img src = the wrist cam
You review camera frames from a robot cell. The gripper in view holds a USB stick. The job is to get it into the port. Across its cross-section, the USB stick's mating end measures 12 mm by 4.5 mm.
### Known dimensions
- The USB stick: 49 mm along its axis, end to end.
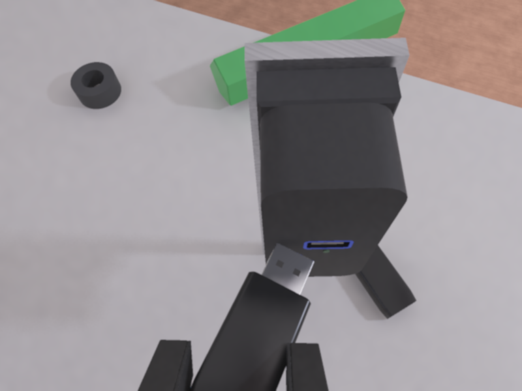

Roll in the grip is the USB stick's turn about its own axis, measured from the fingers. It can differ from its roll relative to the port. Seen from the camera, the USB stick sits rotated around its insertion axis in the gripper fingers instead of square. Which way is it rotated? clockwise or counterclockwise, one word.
clockwise
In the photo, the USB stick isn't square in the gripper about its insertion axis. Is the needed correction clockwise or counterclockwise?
Counterclockwise
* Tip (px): [293, 254]
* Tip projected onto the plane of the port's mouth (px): [293, 243]
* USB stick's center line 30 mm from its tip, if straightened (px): [299, 364]
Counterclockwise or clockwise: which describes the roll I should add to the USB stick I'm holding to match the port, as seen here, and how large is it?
Counterclockwise, 11°.
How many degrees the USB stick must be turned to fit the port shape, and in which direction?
11° counterclockwise
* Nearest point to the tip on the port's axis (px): [328, 255]
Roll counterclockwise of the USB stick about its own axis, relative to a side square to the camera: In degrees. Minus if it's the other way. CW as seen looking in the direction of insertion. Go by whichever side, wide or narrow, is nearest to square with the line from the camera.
-4
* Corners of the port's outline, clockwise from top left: [307, 242], [350, 241], [347, 247], [306, 248]
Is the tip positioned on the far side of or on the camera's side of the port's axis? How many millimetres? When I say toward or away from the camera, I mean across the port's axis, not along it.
Camera's side, 3 mm
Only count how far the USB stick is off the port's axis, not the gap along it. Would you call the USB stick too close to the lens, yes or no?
Yes
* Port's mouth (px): [328, 244]
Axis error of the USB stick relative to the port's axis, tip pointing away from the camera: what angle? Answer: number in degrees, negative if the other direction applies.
12
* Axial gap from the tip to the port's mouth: 3 mm
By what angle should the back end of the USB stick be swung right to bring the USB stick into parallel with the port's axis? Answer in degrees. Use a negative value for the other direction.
24
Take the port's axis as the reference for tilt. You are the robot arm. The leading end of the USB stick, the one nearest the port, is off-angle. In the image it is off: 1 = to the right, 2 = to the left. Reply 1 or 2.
1
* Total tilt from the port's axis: 26°
